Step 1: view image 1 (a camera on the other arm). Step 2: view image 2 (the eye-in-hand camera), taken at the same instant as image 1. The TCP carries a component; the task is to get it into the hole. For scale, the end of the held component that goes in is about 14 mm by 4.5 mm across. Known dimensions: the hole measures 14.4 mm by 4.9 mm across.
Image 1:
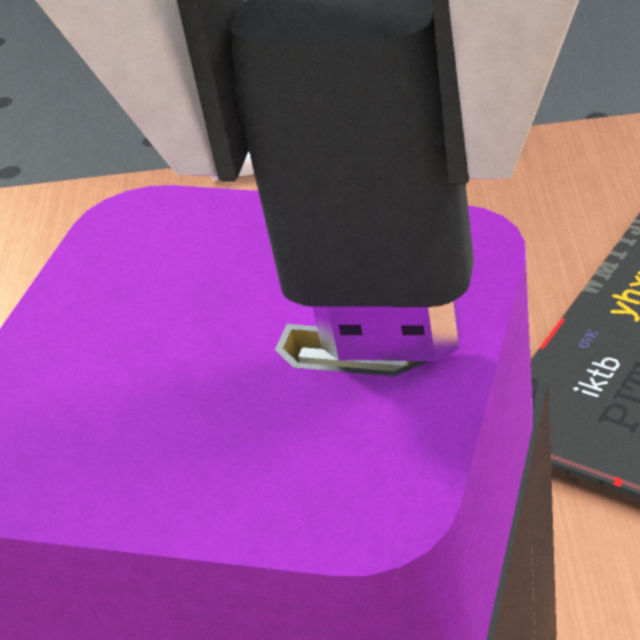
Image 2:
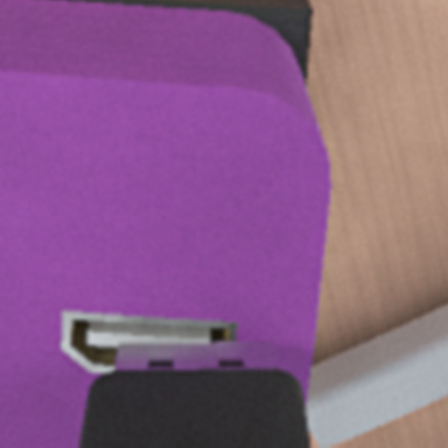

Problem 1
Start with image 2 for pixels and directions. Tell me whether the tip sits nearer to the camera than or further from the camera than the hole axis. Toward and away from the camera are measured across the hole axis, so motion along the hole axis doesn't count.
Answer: Further
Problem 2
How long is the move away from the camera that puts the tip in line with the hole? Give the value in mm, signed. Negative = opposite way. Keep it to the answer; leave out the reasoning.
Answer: -0.8
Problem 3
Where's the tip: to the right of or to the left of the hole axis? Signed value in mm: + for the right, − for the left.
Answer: 4.4
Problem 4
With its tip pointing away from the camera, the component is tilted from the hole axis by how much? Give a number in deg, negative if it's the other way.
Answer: 0.6
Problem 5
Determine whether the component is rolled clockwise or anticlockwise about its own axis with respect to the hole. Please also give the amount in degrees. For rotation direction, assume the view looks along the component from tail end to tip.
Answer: Anticlockwise, 5.0°
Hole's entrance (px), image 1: [351, 350]
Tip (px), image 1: [390, 347]
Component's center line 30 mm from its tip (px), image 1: [346, 85]
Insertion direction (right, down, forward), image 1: [0.05, 0.76, 0.65]
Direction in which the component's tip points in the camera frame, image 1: [0.07, 0.77, 0.64]
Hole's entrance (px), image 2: [148, 346]
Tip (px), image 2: [196, 362]
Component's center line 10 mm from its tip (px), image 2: [195, 418]
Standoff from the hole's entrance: 1.5 mm
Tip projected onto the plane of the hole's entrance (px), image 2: [196, 354]
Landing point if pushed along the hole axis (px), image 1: [392, 358]
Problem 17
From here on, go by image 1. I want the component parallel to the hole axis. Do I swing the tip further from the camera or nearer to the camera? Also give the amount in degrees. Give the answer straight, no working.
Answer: Further, 1.0°
